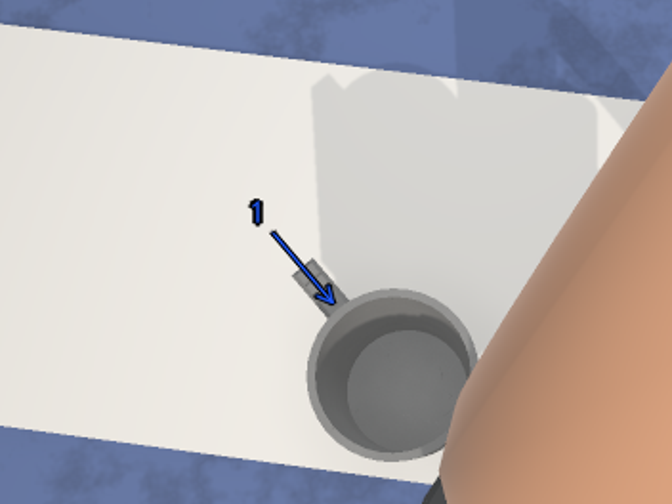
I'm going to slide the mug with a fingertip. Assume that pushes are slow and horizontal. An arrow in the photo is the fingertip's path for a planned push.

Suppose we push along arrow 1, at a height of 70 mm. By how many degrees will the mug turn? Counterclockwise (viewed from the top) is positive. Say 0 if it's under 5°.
0
